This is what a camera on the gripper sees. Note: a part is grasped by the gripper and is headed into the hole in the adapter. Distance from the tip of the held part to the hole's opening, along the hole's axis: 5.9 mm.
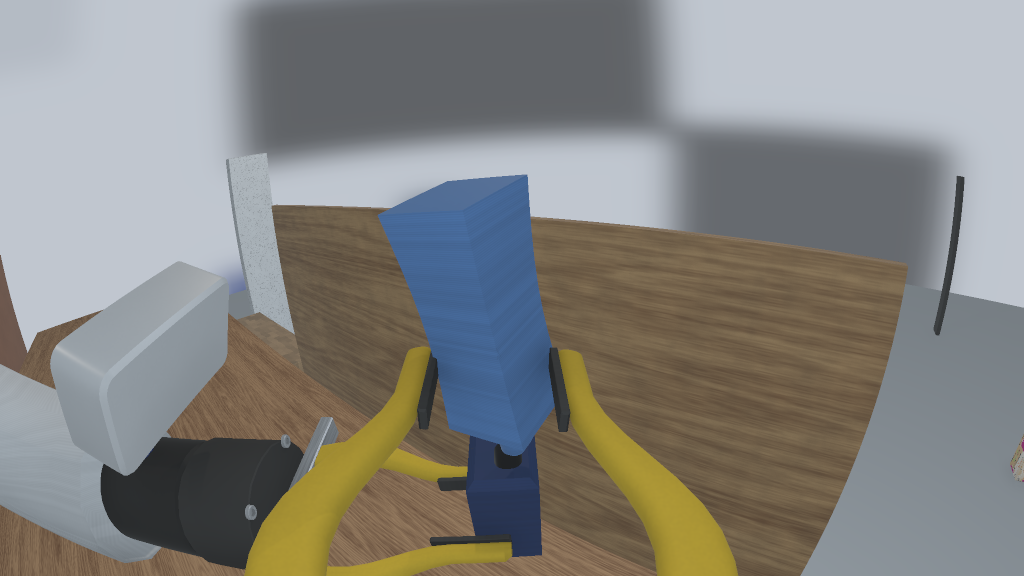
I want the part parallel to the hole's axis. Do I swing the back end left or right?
right
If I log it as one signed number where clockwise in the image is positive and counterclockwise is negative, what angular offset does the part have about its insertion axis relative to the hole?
32°
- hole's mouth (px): [508, 454]
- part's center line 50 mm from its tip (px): [474, 278]
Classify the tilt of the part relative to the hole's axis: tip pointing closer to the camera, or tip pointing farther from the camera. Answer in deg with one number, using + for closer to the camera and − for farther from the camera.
0
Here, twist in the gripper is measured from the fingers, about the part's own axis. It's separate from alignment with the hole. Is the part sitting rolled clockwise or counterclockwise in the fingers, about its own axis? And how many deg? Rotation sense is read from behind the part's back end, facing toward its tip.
clockwise, 32 degrees
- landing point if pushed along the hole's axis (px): [518, 457]
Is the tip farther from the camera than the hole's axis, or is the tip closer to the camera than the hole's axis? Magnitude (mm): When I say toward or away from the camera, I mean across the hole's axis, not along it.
closer, 1.6 mm
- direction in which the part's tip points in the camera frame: [0.19, 0.89, 0.42]
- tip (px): [517, 443]
